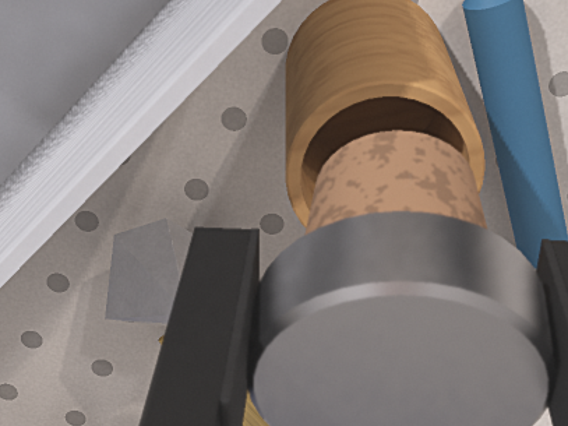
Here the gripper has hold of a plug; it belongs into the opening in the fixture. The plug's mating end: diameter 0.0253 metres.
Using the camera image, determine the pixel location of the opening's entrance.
(384,176)

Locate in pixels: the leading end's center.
(394,194)

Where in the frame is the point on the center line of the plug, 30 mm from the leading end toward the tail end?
(397,362)

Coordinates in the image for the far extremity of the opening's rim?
(398,246)

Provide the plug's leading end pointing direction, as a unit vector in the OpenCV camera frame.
[0.09, -0.75, 0.66]

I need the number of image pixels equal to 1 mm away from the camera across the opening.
5.9

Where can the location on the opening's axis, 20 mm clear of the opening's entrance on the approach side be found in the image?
(396,242)

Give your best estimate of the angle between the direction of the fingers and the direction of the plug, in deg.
14°

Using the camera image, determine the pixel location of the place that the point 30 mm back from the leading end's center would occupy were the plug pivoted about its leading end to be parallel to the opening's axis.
(418,318)

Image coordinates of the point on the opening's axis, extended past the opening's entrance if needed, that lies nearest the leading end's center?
(392,221)

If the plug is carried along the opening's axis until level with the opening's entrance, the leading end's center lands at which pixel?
(386,151)

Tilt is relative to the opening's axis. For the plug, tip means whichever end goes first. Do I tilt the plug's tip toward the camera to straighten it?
No.

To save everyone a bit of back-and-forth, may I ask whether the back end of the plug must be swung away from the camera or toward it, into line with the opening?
Toward

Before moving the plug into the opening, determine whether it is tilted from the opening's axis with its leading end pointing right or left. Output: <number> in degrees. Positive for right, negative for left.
6

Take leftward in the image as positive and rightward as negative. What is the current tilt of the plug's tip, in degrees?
-6°

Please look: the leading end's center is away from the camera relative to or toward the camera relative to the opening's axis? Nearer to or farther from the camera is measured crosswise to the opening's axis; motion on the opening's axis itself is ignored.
Toward

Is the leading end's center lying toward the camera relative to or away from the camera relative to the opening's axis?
Toward

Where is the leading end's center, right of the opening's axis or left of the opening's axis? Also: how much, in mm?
Right, 0.9 mm

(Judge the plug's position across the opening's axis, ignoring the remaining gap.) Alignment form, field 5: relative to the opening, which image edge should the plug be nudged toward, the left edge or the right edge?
Left edge

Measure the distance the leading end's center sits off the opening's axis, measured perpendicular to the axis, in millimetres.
4.2 mm
